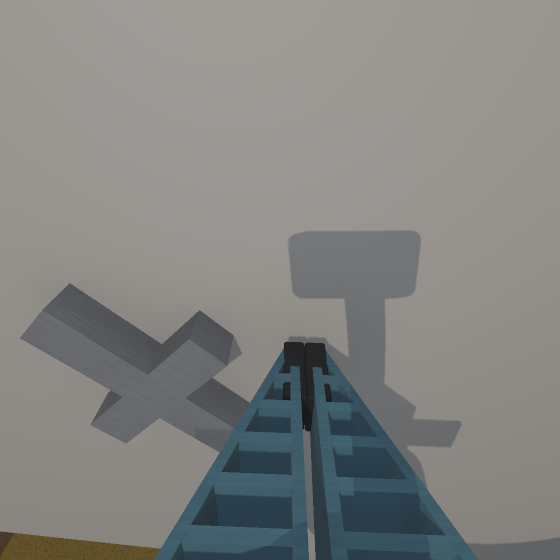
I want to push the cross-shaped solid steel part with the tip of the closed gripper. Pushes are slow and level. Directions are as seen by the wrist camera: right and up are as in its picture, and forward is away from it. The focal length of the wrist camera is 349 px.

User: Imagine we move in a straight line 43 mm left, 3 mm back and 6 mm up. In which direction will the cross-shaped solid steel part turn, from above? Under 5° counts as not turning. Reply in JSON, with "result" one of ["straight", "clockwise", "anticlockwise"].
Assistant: {"result": "anticlockwise"}

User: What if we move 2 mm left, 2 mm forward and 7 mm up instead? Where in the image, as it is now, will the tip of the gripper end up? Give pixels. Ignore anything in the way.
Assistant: [298, 338]

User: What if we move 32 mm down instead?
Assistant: [303, 440]

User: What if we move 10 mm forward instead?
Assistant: [301, 353]

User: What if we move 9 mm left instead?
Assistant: [281, 358]

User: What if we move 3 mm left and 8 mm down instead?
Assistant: [295, 377]

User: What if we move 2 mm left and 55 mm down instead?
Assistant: [297, 498]

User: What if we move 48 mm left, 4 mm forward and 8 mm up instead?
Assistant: [184, 335]
